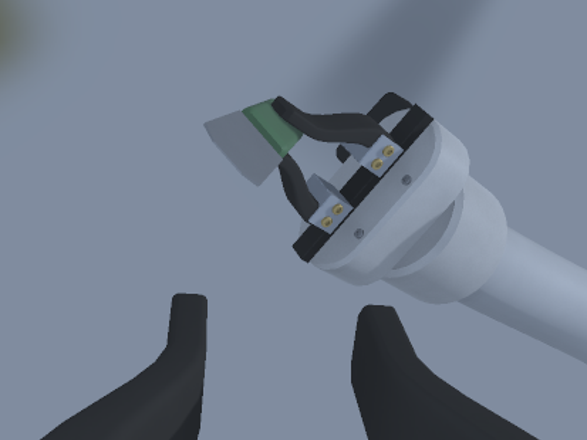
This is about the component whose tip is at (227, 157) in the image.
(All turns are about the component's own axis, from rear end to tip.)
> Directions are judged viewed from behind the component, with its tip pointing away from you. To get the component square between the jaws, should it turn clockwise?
yes
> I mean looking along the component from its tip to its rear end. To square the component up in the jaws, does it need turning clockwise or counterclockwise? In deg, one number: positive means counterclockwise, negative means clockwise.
9.1
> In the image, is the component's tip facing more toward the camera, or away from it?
toward
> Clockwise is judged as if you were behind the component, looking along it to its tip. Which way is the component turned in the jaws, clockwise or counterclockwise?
counterclockwise
